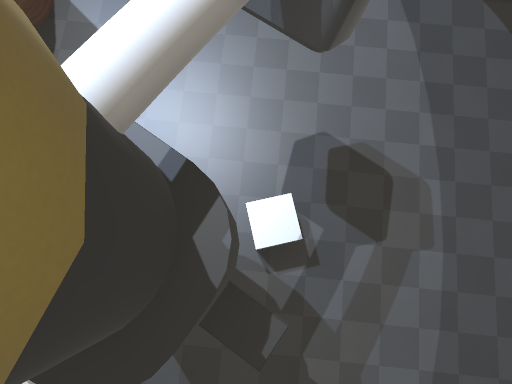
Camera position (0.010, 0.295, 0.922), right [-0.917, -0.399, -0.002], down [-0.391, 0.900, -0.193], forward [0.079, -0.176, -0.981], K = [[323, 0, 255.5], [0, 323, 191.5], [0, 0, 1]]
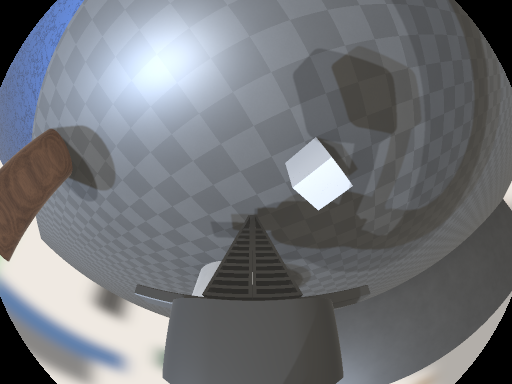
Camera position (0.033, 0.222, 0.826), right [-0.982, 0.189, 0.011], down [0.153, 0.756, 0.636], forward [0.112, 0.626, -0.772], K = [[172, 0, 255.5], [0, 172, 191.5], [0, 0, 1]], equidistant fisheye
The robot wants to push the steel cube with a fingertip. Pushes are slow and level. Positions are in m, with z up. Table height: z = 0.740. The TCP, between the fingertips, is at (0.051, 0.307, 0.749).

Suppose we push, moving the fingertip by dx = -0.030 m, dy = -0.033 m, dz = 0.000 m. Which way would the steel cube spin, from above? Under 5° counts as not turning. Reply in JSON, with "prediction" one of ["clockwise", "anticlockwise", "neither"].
{"prediction": "clockwise"}

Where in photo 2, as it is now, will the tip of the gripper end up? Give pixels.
(295, 171)
